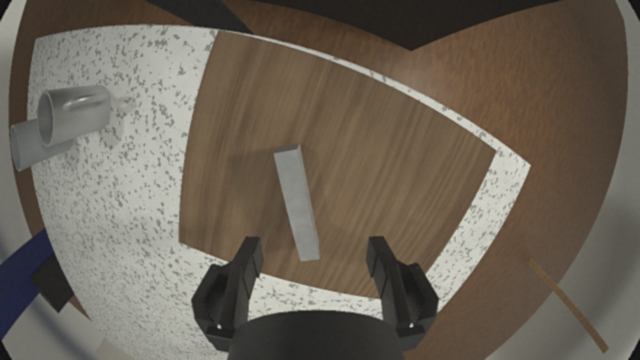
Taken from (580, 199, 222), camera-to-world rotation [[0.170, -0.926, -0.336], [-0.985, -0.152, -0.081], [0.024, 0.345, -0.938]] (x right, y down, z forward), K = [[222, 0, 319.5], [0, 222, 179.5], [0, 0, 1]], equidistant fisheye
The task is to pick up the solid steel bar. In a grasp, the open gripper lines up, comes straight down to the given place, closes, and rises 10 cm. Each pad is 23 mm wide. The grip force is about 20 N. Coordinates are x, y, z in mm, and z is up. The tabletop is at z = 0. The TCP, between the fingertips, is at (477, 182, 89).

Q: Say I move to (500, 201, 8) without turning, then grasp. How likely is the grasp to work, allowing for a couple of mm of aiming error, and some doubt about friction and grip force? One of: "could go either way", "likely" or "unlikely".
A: likely

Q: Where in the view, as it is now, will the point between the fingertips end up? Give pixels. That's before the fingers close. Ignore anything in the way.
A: (299, 180)
